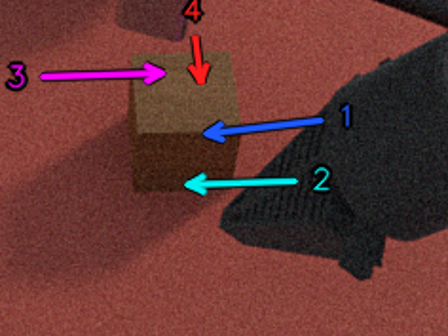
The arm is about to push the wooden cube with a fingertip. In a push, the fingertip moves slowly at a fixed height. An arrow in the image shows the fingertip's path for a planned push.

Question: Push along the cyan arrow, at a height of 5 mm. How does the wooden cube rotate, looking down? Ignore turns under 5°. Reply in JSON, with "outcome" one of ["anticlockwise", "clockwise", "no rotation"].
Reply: {"outcome": "clockwise"}
